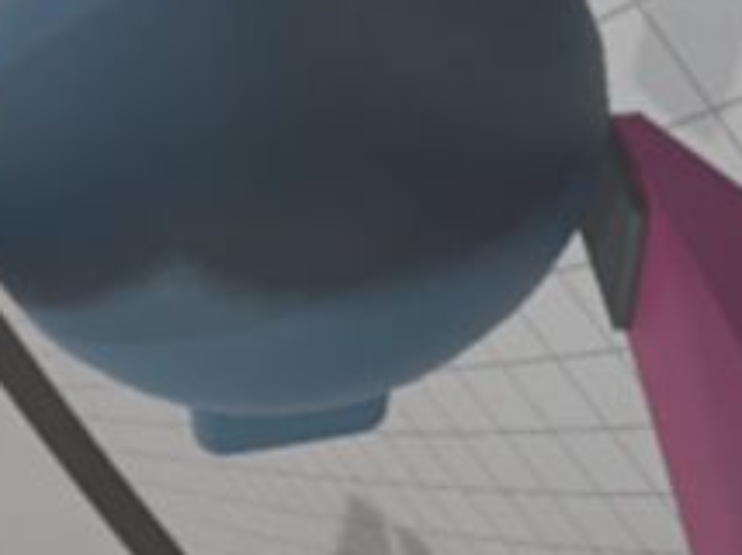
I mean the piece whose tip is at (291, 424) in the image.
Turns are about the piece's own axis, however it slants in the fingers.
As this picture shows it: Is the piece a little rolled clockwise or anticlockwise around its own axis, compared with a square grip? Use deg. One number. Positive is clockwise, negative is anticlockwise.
-11

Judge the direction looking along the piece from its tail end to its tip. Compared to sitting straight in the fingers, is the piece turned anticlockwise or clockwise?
Anticlockwise

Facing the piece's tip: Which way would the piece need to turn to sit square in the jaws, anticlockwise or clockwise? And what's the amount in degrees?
11° anticlockwise
